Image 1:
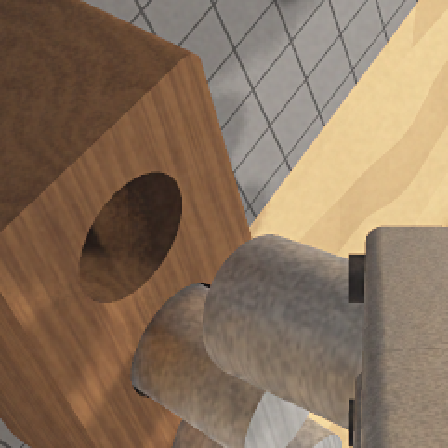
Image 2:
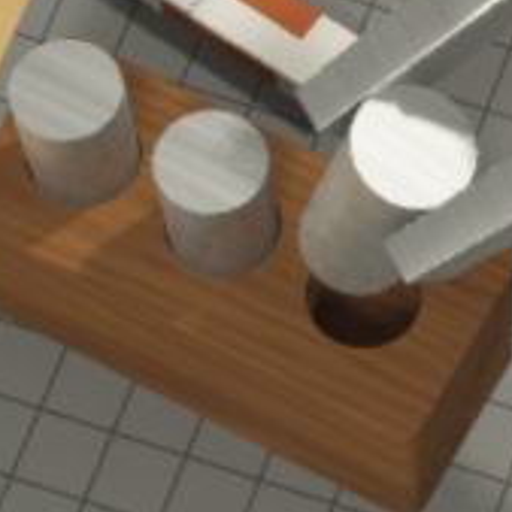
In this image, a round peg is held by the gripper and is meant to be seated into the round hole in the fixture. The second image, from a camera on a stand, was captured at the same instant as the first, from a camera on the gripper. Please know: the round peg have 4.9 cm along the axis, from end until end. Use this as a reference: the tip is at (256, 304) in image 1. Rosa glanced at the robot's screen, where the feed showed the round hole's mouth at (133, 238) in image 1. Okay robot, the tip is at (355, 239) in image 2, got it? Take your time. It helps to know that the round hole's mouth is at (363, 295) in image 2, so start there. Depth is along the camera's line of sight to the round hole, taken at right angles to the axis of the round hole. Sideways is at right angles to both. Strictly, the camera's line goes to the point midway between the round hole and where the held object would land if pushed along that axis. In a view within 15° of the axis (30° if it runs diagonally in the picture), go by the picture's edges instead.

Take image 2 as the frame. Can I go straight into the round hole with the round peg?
Not yet. Tilt the round peg's back end 13° left and 9° to the far side, pivoting on its tip. Move the round peg 0.6 mm right and 0.7 mm to the far side. Then push it straight in.

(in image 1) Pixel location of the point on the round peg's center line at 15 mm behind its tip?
(329, 333)

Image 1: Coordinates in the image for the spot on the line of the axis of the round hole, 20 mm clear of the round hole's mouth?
(226, 293)

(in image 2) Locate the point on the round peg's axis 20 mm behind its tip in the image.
(378, 203)

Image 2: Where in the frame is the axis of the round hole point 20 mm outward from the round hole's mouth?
(359, 248)

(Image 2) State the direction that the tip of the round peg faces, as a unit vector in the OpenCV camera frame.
[-0.26, 0.16, 0.95]

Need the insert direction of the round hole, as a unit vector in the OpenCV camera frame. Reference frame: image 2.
[-0.02, 0.31, 0.95]

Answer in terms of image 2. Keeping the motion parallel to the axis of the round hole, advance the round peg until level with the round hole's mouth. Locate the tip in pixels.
(361, 298)

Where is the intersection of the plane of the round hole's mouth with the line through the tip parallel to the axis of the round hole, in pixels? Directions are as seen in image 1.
(137, 234)
